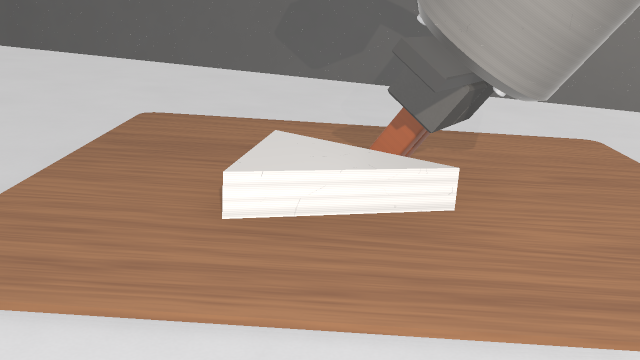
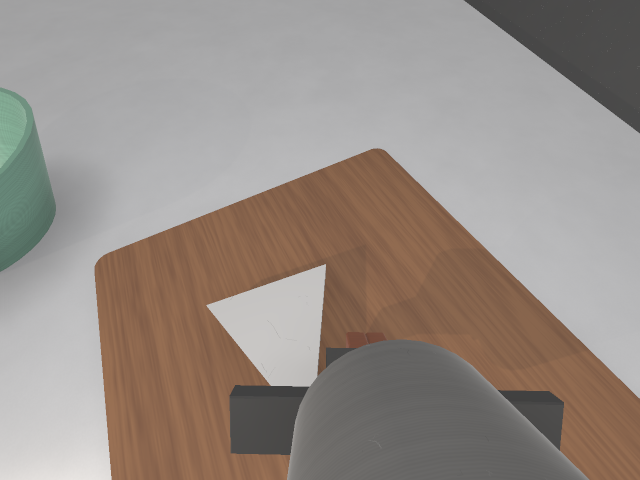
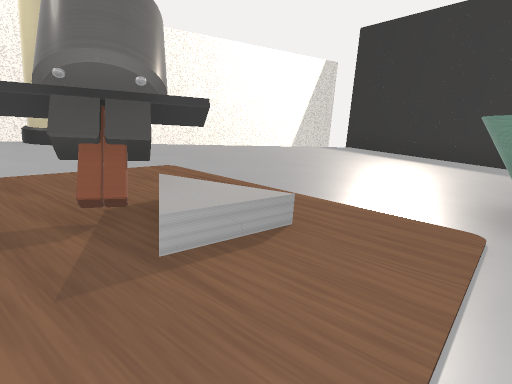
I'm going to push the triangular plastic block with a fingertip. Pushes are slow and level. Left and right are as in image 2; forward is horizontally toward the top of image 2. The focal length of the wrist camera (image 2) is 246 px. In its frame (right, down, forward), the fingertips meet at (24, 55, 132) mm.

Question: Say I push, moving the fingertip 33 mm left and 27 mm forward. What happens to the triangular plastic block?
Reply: It slides, and turns counterclockwise by about 20° (seen from above).
